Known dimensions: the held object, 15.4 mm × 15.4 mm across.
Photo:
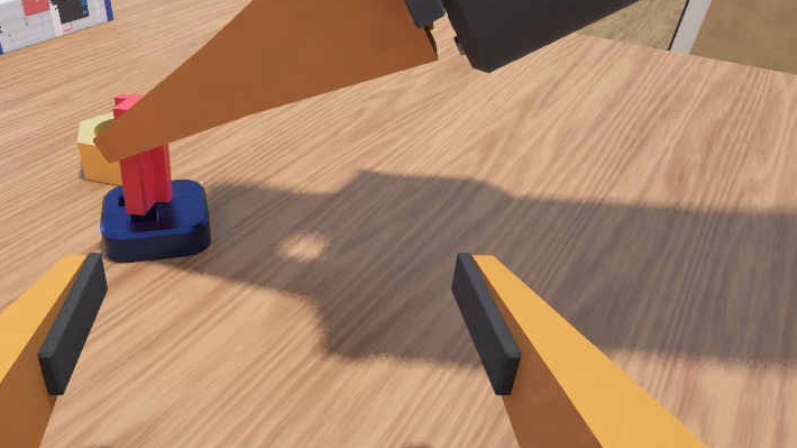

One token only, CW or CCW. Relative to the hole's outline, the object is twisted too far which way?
CW

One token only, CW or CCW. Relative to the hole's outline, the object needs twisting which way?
CCW
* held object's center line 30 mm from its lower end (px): [134, 120]
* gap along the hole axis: 1 mm

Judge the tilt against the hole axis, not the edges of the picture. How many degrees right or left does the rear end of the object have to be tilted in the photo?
3° left.

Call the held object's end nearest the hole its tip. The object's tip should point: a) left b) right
b
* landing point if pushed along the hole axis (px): [144, 207]
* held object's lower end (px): [144, 204]
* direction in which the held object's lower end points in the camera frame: [-0.01, 0.87, 0.50]

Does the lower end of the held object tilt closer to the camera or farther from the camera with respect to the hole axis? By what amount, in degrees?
closer, 7°

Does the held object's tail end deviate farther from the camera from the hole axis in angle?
yes
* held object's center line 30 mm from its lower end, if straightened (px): [130, 125]
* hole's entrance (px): [144, 207]
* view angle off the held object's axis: 64°
